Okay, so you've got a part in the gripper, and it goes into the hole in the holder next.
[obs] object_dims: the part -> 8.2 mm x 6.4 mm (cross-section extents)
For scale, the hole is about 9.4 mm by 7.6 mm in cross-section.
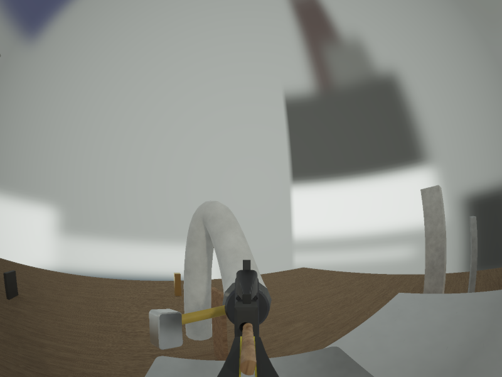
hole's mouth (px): (245,327)
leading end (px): (248,328)
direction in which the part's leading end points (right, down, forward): [-0.02, 0.40, 0.92]
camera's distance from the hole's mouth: 16.8 cm
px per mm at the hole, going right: 1.3
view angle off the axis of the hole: 16 degrees
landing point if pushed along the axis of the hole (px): (248,326)
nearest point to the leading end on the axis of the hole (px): (245,329)
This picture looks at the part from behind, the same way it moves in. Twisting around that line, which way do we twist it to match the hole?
Counterclockwise.
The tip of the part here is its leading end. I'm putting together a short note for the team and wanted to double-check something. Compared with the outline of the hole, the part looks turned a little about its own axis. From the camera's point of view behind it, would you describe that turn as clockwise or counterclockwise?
Clockwise
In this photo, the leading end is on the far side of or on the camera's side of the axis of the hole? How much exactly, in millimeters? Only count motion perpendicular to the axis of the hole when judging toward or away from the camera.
camera's side, 1.3 mm
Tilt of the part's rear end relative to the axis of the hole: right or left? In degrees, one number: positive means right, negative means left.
0
